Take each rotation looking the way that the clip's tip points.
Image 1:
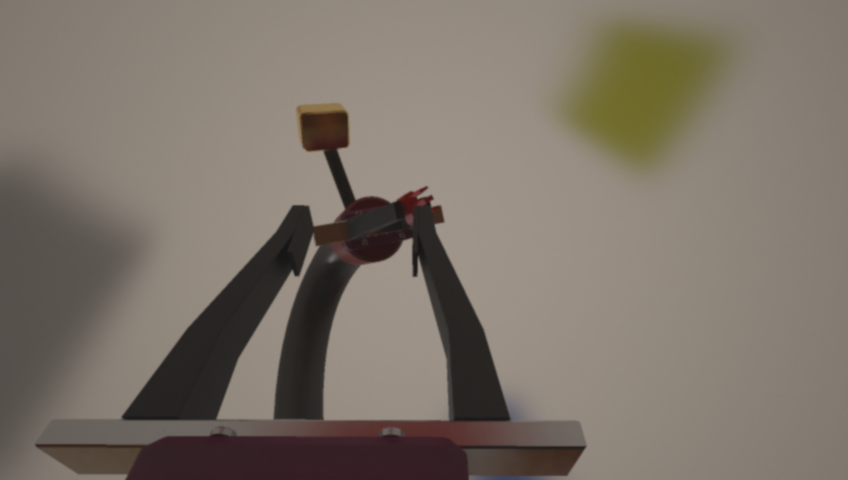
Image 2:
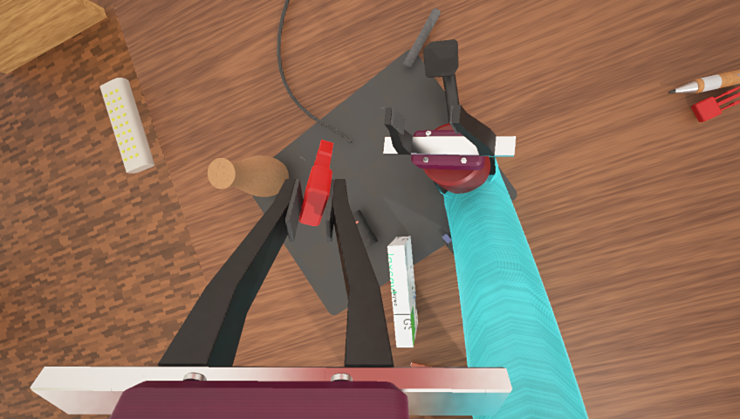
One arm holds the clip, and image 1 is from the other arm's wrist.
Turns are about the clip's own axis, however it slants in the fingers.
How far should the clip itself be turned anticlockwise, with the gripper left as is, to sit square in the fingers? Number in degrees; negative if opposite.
19.0
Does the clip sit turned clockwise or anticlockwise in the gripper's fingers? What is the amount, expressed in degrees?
19.0 degrees clockwise
